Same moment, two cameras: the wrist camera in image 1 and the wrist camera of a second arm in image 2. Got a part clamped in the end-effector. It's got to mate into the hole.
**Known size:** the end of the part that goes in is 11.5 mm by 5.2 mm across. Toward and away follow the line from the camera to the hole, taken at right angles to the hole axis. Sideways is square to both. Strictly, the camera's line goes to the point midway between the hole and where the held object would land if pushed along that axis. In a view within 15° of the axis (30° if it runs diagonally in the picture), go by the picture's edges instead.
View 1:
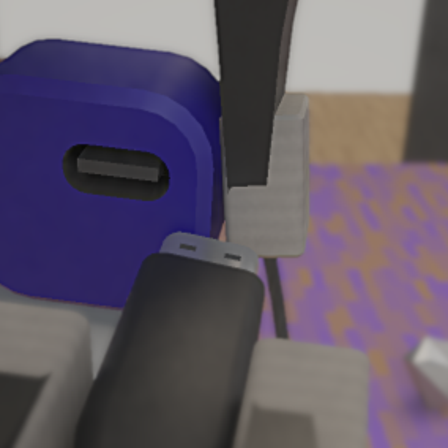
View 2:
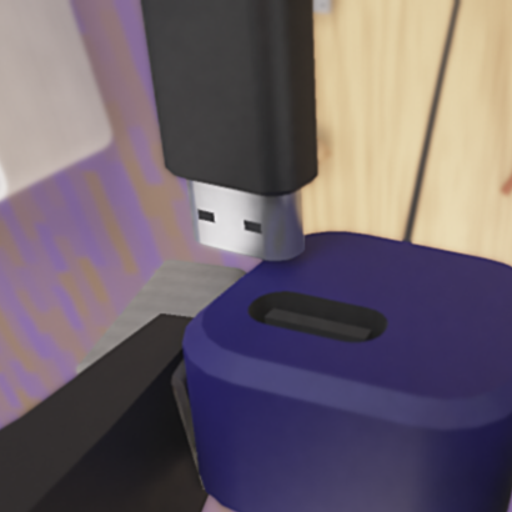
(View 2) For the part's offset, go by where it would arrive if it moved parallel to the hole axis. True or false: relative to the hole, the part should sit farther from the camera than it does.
False
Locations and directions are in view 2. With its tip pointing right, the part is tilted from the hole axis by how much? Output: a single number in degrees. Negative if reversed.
+1
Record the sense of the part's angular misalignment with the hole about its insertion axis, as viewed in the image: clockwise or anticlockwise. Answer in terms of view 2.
clockwise
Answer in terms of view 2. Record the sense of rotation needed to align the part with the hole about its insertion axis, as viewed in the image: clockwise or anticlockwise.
anticlockwise
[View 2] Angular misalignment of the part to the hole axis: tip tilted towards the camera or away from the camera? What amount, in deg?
Towards, 1 degree
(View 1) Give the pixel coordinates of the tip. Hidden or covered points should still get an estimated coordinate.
(210, 257)
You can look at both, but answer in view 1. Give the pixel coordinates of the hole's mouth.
(115, 172)
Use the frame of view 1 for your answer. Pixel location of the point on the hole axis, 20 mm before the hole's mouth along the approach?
(60, 260)
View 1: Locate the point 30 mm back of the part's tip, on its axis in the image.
(164, 426)
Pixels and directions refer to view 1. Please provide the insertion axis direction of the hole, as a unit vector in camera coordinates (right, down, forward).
[0.12, -0.57, 0.81]
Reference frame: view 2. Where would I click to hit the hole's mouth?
(318, 315)
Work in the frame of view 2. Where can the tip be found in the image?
(249, 244)
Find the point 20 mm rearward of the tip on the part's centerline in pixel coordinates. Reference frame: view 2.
(230, 29)
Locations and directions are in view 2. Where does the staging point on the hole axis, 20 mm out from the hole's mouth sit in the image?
(316, 78)
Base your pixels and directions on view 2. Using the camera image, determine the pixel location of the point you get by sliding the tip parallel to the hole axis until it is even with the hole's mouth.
(249, 250)
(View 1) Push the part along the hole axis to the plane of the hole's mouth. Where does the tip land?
(211, 254)
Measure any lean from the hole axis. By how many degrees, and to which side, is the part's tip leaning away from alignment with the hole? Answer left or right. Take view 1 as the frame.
2 degrees, left
